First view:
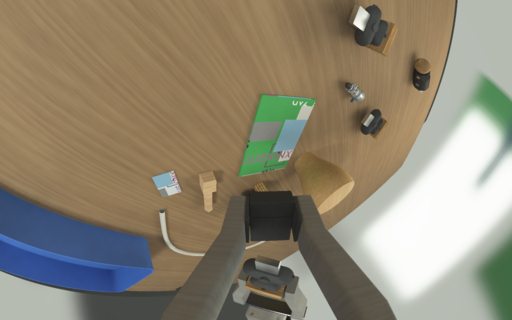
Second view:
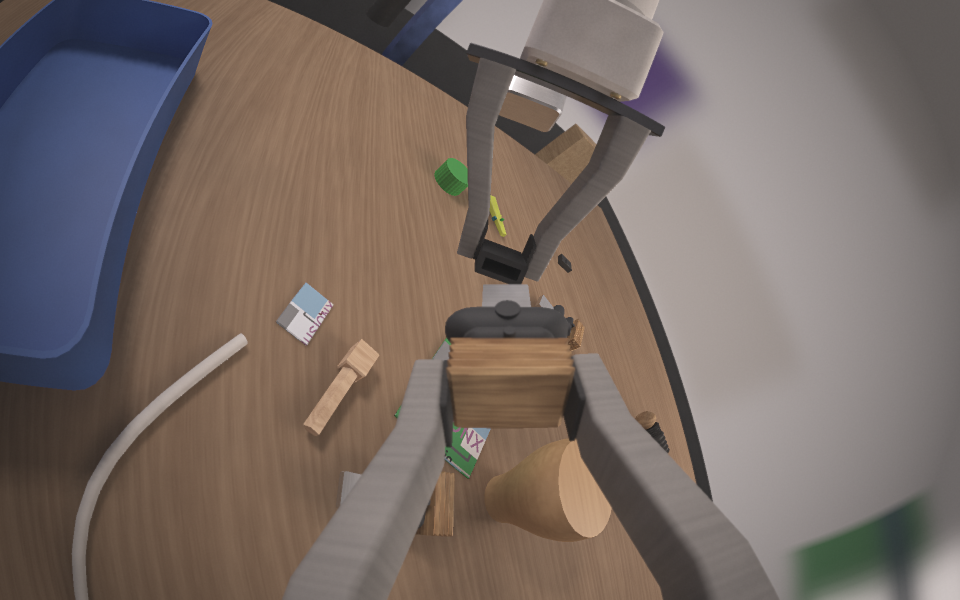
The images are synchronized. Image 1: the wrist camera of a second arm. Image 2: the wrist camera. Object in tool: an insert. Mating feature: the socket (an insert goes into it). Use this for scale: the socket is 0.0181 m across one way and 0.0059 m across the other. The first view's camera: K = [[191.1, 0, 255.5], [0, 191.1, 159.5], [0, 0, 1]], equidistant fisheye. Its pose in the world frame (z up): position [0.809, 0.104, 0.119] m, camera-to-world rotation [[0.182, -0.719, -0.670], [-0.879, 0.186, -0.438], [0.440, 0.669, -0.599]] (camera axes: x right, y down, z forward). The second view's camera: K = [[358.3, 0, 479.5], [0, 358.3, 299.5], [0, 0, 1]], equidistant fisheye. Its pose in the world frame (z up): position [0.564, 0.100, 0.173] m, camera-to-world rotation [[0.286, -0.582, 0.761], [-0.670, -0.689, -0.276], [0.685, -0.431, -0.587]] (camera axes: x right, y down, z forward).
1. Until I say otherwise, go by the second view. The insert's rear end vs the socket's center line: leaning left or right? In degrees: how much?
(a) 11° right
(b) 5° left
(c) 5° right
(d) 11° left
b

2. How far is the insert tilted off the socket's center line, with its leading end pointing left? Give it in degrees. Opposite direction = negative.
-5

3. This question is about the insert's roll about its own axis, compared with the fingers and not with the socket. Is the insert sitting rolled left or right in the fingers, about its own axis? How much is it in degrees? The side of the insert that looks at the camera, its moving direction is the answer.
0°

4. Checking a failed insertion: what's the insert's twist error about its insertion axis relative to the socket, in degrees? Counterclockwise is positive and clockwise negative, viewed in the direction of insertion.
22°

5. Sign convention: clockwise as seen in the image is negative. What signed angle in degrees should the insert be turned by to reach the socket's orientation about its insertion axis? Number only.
-22

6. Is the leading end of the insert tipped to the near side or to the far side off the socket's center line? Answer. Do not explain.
Near side

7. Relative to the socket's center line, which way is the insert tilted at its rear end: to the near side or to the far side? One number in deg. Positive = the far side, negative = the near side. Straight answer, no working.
14

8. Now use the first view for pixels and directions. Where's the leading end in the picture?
(267, 261)

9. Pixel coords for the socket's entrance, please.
(269, 234)

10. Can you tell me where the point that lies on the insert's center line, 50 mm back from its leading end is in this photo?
(268, 280)

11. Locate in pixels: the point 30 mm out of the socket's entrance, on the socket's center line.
(267, 262)

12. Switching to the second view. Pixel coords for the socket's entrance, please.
(501, 269)

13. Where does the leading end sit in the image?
(505, 289)

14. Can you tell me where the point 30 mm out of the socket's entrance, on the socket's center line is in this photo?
(505, 291)

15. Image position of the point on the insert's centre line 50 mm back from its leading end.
(508, 388)

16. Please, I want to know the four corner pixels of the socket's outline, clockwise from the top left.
(485, 257), (521, 270), (516, 281), (481, 268)

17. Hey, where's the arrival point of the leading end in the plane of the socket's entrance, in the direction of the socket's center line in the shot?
(501, 269)

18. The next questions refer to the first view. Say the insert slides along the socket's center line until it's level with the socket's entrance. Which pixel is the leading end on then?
(269, 234)

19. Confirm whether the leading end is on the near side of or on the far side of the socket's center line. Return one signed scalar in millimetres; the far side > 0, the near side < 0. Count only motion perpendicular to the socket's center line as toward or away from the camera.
0.0
